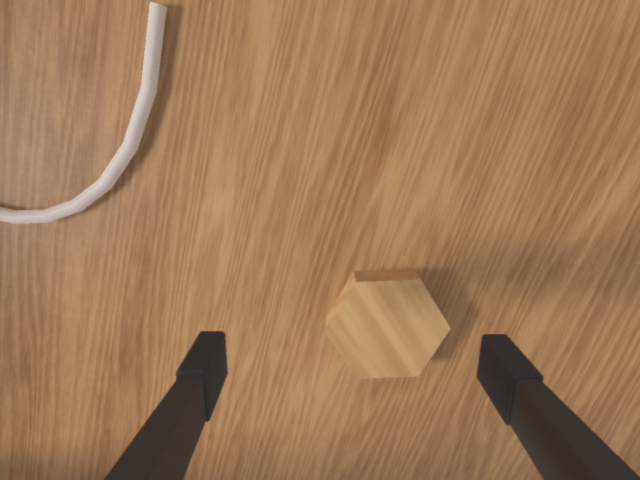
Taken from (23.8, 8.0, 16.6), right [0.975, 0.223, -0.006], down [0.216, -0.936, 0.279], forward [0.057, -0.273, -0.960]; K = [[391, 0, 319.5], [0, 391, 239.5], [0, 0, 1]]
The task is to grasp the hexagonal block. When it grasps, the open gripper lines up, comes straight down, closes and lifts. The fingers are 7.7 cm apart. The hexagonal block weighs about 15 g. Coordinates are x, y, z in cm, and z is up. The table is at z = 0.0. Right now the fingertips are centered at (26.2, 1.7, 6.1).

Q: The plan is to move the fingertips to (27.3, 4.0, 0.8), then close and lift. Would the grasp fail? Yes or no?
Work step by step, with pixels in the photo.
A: Open fingertips: (290, 242) and (473, 244)
Their height above the table: 0.8 cm
Way in: clear.
Between the pads: nothing. They close 0.8 cm to the side of it.
Answer: Yes

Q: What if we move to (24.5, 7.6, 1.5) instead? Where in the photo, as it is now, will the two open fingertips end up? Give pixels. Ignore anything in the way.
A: (236, 141) and (442, 143)

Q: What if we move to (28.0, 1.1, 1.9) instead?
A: (290, 319) and (476, 321)

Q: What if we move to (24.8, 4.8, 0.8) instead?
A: (234, 209) and (422, 211)

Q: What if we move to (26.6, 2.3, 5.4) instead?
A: (248, 328) and (489, 331)

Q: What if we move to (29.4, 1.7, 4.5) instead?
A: (327, 347) and (549, 349)

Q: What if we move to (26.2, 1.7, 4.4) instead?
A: (237, 327) and (460, 329)
